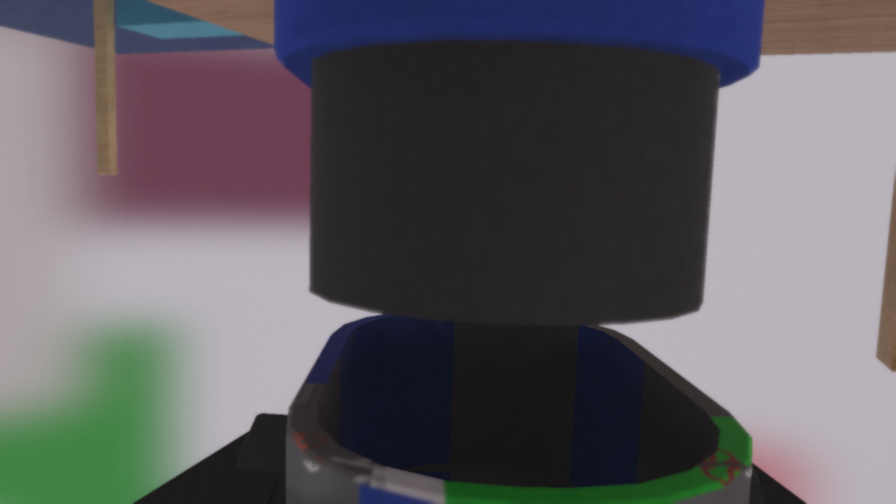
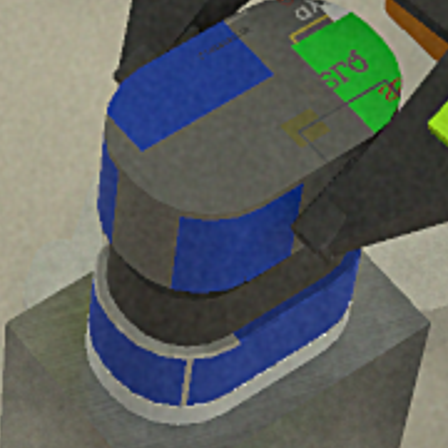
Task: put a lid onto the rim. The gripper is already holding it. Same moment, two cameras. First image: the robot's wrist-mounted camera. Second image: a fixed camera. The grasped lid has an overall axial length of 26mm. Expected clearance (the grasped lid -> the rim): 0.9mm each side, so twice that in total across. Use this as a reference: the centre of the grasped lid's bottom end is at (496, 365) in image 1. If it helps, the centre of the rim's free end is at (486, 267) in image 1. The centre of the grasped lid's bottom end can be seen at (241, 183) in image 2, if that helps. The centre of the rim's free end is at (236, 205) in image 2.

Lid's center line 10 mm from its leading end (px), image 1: (492, 459)
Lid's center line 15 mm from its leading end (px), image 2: (248, 137)
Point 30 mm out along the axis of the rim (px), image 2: (250, 114)
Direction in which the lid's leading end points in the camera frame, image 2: [-0.01, 0.60, 0.80]
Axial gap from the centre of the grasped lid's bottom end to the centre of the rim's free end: 10.2 mm
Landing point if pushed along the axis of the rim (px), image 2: (237, 213)
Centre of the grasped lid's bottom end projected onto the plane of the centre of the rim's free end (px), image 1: (500, 266)
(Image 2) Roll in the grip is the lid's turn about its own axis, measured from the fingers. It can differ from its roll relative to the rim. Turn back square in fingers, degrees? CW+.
-7°
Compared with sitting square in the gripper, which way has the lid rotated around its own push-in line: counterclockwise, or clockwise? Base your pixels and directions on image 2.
It has rotated clockwise, by 7 degrees.
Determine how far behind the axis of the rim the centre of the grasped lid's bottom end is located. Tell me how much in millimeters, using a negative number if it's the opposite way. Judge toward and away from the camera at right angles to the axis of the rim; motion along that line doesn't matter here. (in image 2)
-1.8
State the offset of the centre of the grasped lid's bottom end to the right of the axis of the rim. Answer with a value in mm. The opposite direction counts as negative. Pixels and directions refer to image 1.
+1.4
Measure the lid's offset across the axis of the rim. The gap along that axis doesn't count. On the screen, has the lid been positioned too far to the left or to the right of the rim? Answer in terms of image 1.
It has been positioned too far to the right.
